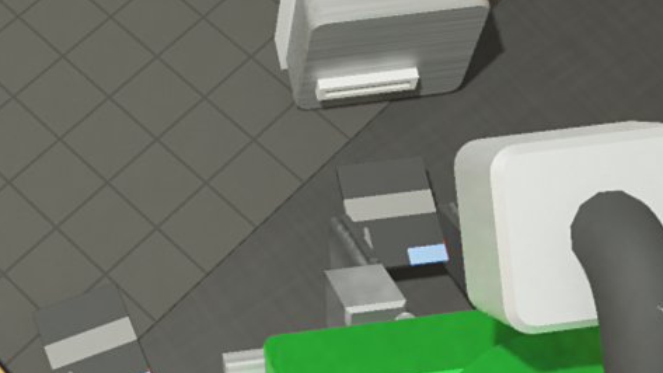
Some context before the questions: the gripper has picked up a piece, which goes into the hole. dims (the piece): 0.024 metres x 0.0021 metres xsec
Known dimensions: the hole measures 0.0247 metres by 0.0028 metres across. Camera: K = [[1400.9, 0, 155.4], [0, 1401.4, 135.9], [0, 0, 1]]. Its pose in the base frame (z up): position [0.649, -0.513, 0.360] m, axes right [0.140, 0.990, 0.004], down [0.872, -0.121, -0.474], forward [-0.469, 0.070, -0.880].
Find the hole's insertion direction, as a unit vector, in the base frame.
[-1.00, 0.00, 0.00]
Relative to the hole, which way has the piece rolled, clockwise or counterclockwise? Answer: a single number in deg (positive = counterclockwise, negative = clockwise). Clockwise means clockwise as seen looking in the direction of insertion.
0
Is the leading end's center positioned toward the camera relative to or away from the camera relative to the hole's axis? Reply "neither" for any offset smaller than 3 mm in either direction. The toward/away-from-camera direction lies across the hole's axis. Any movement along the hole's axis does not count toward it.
neither
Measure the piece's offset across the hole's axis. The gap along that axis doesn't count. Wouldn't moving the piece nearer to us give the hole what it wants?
No
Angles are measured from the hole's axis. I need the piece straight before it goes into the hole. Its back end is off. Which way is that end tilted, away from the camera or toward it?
Toward the camera.
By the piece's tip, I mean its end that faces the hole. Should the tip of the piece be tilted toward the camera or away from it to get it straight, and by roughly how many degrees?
Toward the camera, 2°
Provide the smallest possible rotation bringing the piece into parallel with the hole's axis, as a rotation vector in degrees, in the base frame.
[0, 2, 0]
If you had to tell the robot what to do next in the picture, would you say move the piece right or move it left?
I'd say move it right.
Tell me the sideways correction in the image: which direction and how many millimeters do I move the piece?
Right, 2 mm
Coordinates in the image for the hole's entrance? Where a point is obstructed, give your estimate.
(367,88)
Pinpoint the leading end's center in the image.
(378,162)
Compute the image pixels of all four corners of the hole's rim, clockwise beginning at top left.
(325,91), (410,81), (409,86), (324,96)
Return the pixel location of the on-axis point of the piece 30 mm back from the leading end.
(402,259)
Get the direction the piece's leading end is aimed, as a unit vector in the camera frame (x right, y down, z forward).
[-0.13, -0.85, 0.51]
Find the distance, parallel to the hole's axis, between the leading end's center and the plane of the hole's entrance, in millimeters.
24 mm
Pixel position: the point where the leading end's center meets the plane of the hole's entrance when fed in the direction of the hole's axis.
(360,88)
